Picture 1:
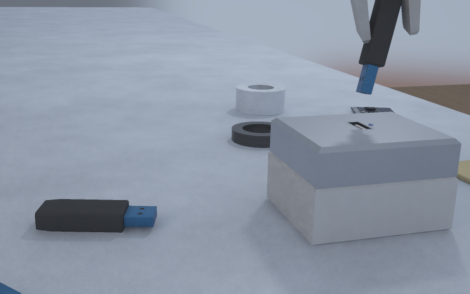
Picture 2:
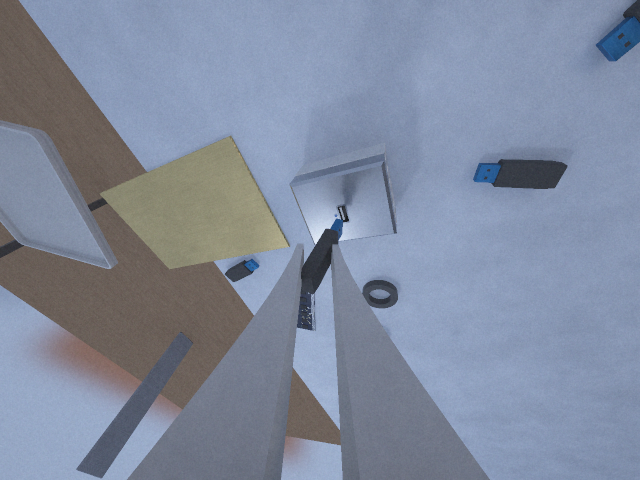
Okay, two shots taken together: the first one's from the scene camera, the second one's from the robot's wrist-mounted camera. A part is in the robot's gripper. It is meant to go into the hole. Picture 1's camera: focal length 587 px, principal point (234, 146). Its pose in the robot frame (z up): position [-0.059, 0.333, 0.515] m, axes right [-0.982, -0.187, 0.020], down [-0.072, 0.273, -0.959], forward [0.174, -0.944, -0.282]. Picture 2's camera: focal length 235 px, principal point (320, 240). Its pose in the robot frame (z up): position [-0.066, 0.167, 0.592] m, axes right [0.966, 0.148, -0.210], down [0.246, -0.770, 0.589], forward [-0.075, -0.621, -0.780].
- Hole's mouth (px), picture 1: (359, 125)
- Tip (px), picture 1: (363, 93)
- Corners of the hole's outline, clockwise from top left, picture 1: (347, 122), (357, 121), (372, 129), (361, 129)
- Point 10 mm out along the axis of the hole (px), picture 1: (361, 102)
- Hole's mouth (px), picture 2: (343, 214)
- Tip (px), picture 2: (339, 225)
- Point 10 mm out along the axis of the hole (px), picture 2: (341, 222)
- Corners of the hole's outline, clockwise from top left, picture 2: (337, 206), (344, 205), (349, 221), (342, 222)
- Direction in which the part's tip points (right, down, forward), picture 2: [0.41, -0.68, 0.60]
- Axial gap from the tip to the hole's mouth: 13.9 mm
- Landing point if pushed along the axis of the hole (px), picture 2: (342, 214)
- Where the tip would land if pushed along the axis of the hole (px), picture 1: (360, 125)
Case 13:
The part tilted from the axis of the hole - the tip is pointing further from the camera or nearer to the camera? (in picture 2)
Nearer
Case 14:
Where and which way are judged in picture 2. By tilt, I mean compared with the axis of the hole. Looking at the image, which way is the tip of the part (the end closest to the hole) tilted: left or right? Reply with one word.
right
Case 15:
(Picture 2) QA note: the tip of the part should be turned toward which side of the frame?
Left
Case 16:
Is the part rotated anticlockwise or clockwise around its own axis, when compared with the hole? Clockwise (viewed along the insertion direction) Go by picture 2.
Clockwise
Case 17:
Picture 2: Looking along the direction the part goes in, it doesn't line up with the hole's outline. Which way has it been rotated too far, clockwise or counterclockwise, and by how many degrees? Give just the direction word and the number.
clockwise 19
